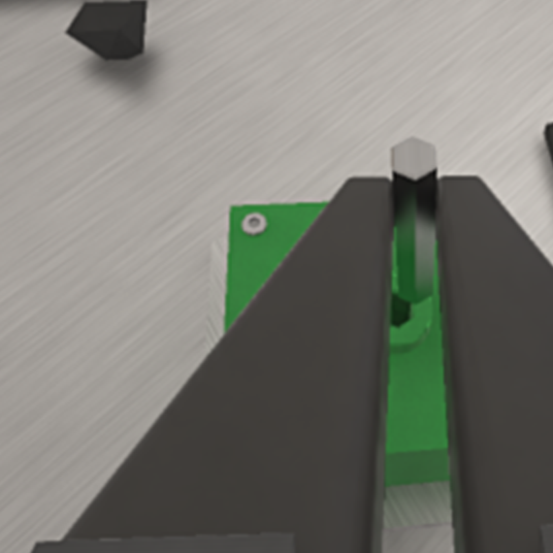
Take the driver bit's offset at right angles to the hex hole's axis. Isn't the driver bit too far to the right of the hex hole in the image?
Yes
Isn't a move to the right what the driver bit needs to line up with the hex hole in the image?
No
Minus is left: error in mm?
3 mm
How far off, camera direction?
1 mm too close to the camera.
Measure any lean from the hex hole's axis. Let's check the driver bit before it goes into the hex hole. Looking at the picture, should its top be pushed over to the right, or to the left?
Right
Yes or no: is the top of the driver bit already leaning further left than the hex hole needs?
yes
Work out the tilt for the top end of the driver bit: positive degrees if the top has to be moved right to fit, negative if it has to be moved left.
+4°
